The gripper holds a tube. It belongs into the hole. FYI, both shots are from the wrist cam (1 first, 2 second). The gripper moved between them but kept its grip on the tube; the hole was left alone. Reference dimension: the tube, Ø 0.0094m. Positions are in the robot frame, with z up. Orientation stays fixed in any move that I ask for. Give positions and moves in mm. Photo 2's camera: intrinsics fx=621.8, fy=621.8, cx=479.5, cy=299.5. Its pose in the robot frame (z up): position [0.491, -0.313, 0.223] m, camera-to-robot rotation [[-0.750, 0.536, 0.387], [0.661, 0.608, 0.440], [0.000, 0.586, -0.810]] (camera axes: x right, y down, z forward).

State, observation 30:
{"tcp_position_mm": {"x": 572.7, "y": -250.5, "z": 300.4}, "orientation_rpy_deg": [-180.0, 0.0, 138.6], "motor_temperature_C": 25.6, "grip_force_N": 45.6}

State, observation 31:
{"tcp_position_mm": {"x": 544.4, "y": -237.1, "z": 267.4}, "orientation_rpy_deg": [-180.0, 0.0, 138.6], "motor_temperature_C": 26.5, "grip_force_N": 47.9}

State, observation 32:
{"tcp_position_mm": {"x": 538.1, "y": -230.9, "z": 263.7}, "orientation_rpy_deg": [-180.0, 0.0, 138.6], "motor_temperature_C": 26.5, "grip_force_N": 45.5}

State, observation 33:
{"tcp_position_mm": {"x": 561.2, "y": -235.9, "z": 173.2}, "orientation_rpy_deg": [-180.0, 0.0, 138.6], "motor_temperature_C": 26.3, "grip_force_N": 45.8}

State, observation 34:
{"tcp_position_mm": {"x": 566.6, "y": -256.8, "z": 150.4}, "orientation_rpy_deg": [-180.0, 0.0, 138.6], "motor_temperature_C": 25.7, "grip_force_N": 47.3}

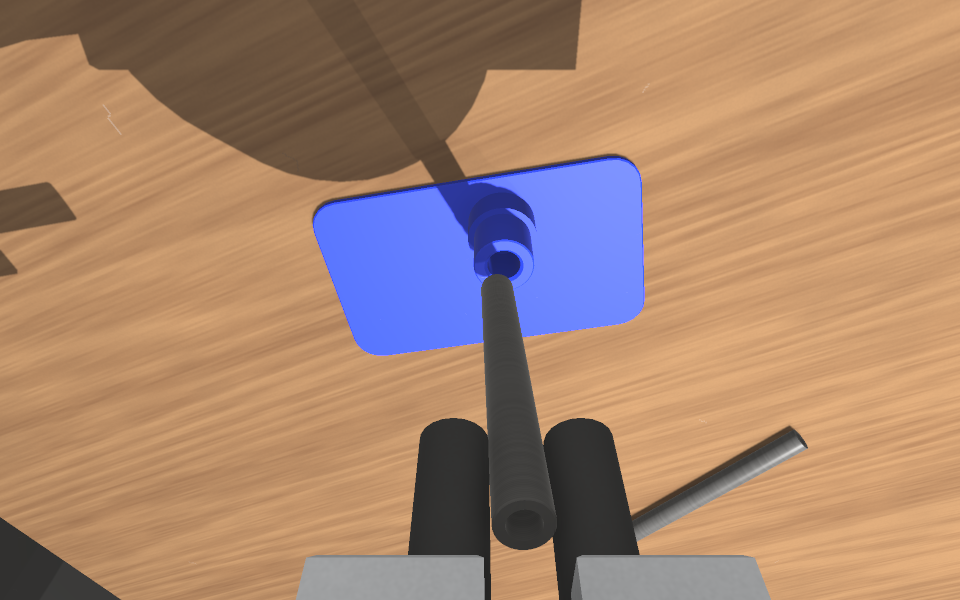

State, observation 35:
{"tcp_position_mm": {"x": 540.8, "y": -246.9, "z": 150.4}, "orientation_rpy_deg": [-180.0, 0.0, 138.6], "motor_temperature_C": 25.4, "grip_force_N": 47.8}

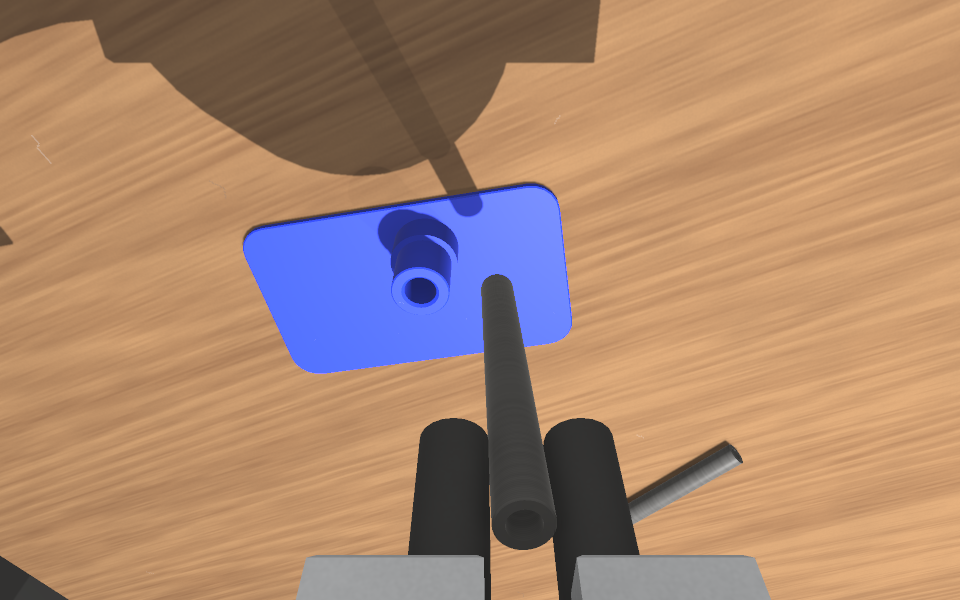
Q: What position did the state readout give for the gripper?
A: {"x": 540.8, "y": -246.9, "z": 150.4}

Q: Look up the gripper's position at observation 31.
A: {"x": 544.4, "y": -237.1, "z": 267.4}
